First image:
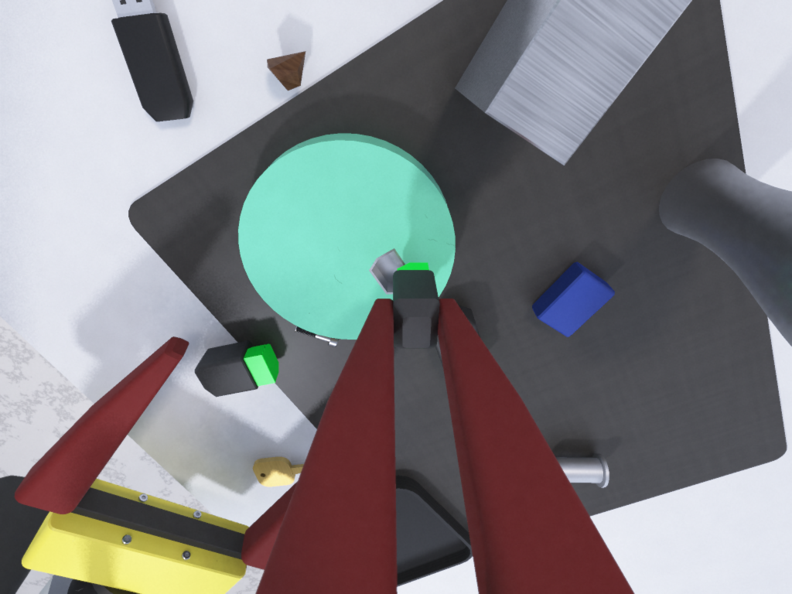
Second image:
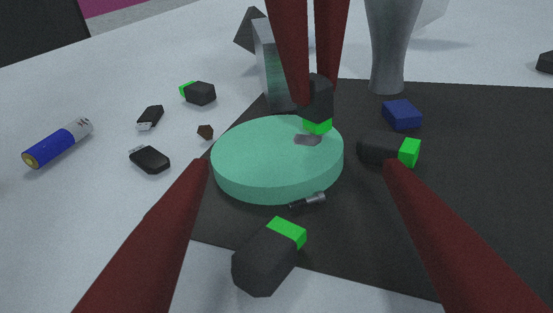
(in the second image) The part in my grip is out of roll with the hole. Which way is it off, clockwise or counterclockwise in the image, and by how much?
Clockwise, by 32°.
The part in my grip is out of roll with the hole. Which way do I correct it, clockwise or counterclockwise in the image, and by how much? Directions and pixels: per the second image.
Counterclockwise, by 32°.
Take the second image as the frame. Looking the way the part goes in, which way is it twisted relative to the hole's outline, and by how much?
Clockwise, 32°
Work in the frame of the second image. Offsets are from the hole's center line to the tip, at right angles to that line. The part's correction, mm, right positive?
-7.3 mm
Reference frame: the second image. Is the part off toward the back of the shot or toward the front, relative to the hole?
Toward the back
